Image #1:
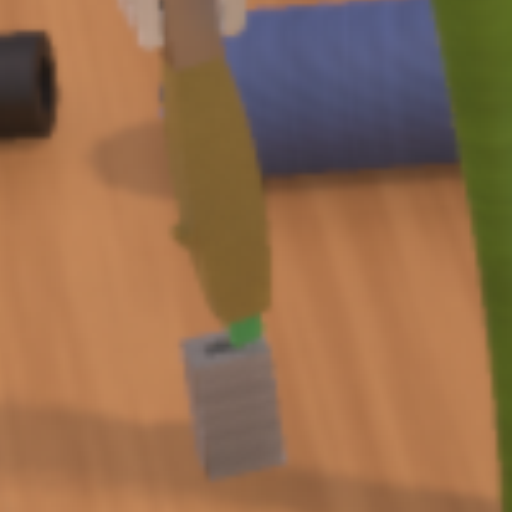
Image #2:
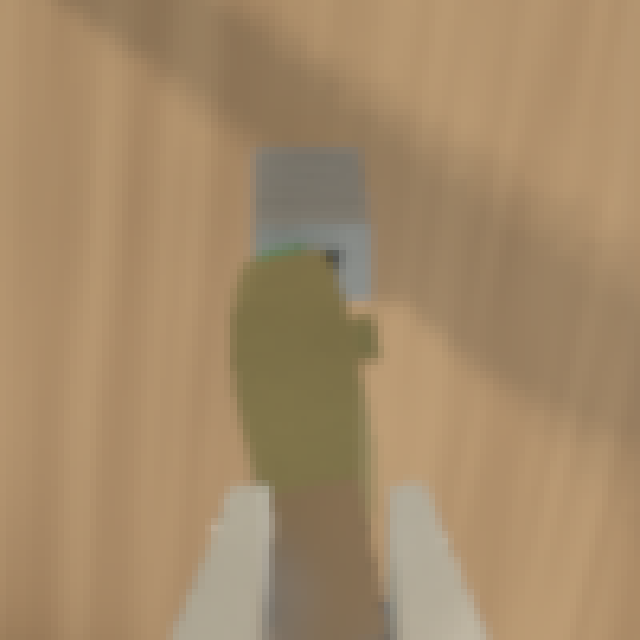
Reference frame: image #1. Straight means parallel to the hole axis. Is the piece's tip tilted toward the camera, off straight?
No.
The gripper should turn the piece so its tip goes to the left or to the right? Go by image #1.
So the tip goes to the left.
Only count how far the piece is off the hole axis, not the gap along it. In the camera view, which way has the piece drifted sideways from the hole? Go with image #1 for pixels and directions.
To the right
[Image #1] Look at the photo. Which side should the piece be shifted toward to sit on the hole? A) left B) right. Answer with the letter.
A
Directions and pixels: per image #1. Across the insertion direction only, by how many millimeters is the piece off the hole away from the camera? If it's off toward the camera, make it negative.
-1.2 mm
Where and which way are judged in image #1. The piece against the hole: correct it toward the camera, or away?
away
